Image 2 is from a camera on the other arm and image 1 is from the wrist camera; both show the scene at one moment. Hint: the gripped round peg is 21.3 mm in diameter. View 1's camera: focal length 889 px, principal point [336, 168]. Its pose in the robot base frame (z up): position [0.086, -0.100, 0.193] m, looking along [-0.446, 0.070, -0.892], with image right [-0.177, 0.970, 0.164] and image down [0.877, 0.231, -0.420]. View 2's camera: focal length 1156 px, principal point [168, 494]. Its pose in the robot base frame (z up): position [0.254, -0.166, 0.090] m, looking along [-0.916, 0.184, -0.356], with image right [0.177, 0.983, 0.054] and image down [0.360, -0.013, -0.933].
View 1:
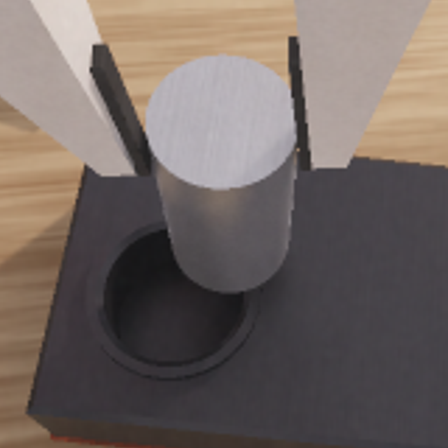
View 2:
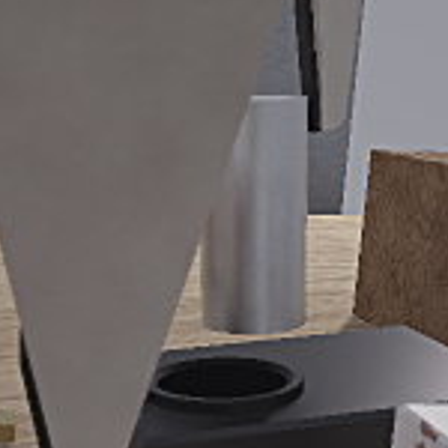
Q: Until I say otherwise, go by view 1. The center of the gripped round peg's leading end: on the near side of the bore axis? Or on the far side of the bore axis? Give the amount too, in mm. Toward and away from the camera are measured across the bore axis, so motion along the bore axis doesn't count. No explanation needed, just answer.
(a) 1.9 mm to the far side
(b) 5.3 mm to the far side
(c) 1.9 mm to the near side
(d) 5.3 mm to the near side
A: b
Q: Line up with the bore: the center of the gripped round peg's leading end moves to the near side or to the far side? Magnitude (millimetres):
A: 5.3 mm to the near side
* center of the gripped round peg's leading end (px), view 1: [230, 236]
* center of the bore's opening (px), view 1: [173, 290]
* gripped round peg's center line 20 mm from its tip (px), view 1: [227, 190]
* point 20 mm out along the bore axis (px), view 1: [163, 253]
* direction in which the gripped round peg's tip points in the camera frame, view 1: [-0.08, 0.44, 0.89]
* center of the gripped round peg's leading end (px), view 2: [253, 322]
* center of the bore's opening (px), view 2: [222, 376]
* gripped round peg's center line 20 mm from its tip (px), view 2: [252, 223]
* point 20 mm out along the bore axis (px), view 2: [220, 276]
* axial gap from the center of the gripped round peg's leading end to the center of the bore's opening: 8.1 mm
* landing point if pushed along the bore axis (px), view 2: [253, 360]
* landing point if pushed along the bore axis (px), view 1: [232, 252]
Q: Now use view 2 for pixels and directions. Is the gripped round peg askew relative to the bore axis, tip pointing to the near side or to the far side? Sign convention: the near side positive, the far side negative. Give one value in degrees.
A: 0.8
